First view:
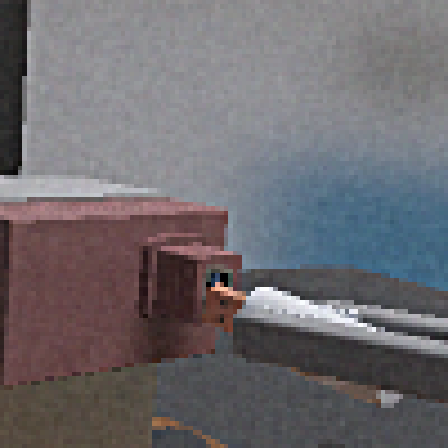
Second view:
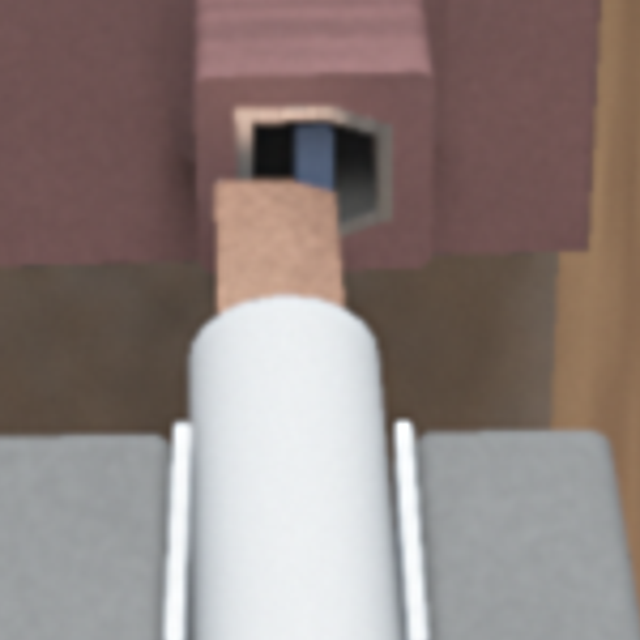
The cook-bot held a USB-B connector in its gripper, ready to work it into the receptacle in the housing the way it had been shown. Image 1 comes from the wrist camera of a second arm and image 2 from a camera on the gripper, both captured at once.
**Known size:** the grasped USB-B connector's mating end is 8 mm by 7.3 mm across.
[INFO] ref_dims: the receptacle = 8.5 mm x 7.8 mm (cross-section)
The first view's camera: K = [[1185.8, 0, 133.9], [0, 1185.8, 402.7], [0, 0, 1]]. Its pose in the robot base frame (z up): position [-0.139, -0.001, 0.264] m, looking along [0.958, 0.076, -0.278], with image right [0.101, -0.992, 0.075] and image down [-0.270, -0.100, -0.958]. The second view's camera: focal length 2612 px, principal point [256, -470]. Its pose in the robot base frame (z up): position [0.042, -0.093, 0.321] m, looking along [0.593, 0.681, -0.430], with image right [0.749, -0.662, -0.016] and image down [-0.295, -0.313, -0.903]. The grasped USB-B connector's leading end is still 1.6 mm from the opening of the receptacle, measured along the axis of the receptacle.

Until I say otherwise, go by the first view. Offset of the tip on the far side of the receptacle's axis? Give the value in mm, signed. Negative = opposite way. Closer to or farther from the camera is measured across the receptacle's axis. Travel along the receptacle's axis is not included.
-1.8
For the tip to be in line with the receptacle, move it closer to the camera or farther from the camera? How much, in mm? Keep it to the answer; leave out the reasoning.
1.8 mm farther
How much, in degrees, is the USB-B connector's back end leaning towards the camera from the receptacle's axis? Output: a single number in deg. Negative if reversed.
-2
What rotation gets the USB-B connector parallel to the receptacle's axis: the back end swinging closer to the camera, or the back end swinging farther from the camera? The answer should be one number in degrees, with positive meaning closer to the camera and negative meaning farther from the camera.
+2
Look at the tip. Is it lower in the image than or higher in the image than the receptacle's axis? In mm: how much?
3.0 mm lower
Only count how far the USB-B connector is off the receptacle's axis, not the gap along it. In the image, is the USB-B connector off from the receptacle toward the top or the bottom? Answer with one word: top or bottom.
bottom
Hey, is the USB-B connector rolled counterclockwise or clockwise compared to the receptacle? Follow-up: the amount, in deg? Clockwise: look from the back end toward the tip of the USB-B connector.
0°
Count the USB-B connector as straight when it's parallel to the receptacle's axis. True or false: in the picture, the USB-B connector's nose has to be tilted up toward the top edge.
False
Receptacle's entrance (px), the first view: [217, 288]
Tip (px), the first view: [214, 301]
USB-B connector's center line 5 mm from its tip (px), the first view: [230, 308]
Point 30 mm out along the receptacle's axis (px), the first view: [323, 315]
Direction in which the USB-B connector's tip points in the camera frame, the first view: [-0.69, -0.35, 0.64]
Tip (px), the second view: [275, 224]
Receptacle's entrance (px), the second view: [314, 174]
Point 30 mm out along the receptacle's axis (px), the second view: [338, 552]
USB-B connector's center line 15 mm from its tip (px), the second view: [285, 421]
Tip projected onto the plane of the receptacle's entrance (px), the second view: [275, 207]
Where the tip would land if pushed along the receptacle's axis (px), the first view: [209, 300]
